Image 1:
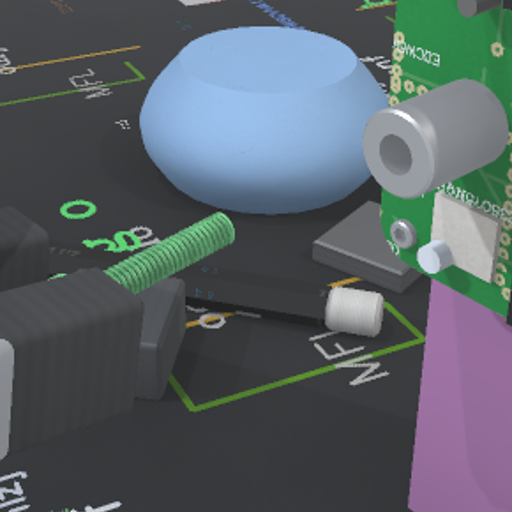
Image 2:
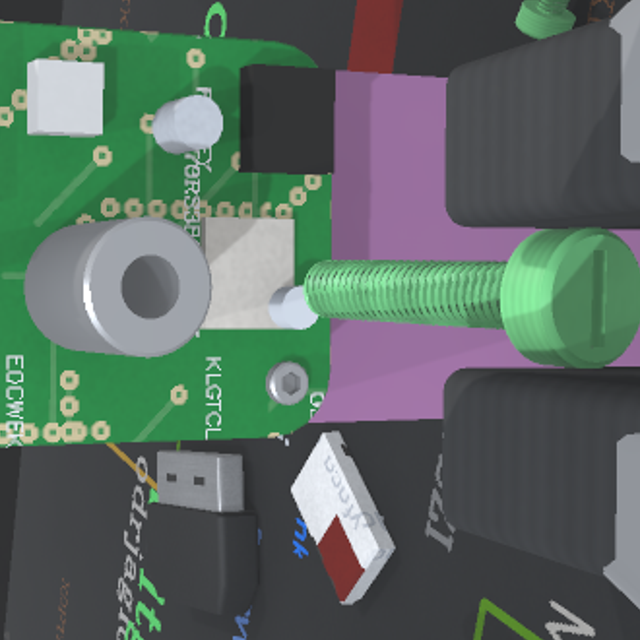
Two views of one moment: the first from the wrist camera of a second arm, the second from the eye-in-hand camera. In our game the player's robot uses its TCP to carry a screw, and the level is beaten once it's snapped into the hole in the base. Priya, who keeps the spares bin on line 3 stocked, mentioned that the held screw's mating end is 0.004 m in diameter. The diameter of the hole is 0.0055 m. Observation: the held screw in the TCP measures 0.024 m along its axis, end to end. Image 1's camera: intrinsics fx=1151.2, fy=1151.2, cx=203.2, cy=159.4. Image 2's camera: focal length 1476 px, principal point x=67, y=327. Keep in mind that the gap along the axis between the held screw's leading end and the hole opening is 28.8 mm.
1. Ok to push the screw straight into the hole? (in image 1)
Not yet. Swing the screw's tail end 4° up in the image and 5° towards the camera, pivoting on its tip. Then push it straight in.
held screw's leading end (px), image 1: x=224, y=227
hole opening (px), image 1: x=395, y=155
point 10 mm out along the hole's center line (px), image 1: x=341, y=178
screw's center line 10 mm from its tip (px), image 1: x=155, y=263
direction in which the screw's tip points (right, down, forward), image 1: [0.78, -0.37, 0.50]
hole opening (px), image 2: x=150, y=286
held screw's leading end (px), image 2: x=325, y=288
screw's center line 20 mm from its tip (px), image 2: x=544, y=296
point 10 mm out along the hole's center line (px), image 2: x=202, y=286
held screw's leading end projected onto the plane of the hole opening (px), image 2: x=150, y=289
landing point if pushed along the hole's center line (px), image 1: x=394, y=154
